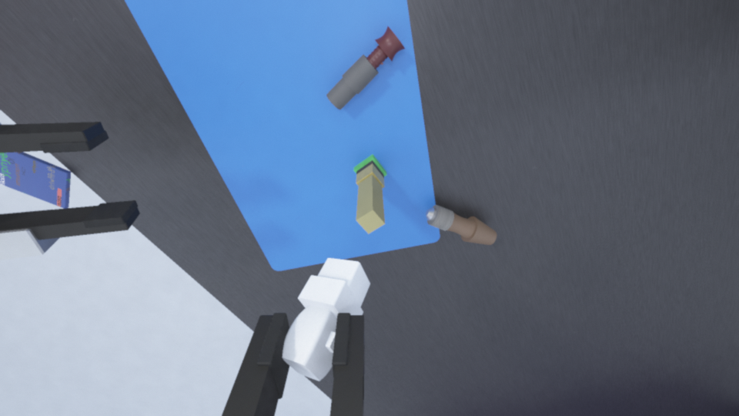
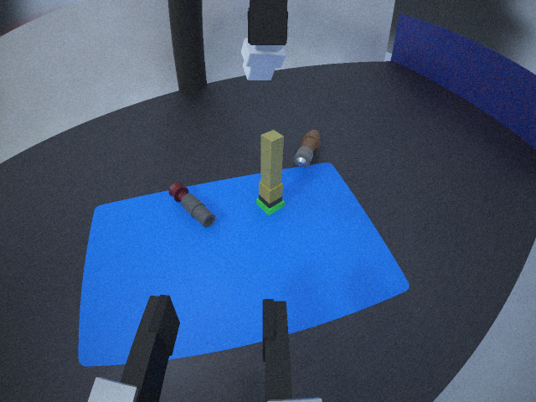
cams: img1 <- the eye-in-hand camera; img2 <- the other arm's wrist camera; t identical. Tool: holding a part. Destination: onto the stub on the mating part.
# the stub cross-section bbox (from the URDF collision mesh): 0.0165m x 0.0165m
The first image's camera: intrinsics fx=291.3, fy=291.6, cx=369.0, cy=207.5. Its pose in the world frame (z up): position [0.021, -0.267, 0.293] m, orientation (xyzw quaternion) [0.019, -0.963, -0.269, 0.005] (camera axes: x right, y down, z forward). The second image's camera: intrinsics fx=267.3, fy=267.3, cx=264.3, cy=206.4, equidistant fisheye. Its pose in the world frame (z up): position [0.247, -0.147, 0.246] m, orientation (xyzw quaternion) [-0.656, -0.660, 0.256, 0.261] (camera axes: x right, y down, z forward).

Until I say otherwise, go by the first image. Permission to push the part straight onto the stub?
Not yet. Tilt the part's tail end 20.0 deg right and 15.6 deg to the near side, pivoting on its leading end. Roll it 21.2 deg counterclockwise, as seen from its tail end. Move the part 12.7 mm right and 15.1 mm to the far side. Then slide it straight on.

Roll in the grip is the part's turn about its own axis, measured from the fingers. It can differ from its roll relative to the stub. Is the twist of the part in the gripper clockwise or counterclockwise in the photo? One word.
counterclockwise

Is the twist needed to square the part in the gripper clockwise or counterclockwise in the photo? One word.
clockwise
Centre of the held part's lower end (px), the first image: [349, 271]
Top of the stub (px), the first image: [370, 222]
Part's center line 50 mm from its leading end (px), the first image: [303, 363]
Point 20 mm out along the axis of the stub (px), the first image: [370, 237]
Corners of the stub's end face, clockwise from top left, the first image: [355, 220], [372, 209], [385, 223], [368, 234]
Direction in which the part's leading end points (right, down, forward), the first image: [0.35, -0.67, 0.65]
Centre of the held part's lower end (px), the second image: [256, 72]
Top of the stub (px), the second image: [272, 135]
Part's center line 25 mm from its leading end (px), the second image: [264, 49]
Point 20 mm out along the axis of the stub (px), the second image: [273, 118]
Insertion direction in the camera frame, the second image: [-0.01, 0.68, 0.73]
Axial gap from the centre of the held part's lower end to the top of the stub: 71.2 mm
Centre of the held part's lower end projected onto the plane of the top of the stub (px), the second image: [257, 142]
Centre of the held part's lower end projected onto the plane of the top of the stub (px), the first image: [354, 205]
